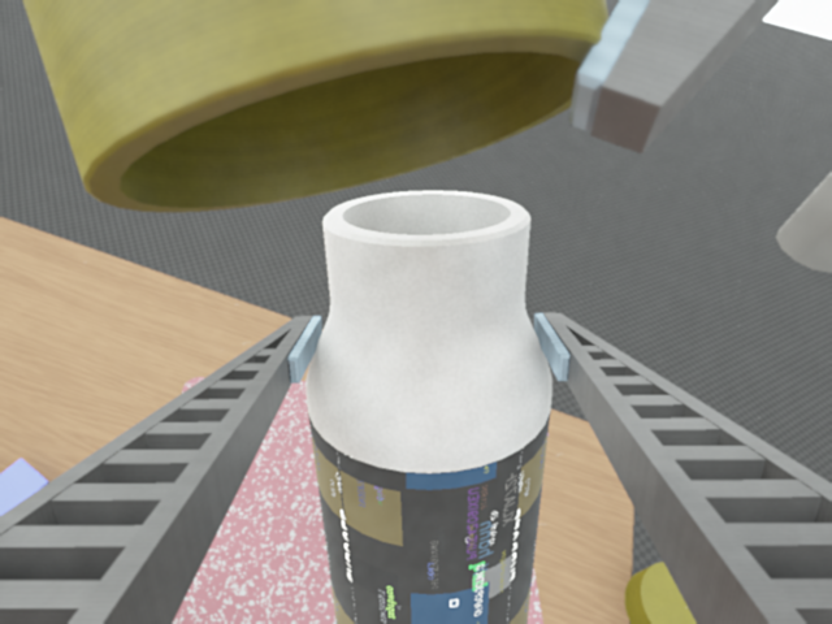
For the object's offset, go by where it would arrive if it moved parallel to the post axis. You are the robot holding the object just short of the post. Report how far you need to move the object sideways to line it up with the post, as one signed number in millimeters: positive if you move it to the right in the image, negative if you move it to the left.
+8.8 mm

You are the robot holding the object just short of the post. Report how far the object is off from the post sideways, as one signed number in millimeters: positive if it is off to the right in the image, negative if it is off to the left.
-8.8 mm

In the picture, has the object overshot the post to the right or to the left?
It has overshot to the left.

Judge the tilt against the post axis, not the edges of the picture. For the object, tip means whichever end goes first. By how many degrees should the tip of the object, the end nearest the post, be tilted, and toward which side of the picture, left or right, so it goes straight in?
13° to the left

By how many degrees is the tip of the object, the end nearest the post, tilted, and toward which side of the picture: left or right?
13° to the right

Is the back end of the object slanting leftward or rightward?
It slants leftward.

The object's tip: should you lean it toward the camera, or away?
away

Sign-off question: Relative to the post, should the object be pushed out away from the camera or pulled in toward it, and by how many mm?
Out away from the camera, 55.0 mm

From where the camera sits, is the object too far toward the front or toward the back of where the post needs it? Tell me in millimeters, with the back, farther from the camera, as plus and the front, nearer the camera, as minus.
-55.0 mm

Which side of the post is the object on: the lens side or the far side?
the lens side
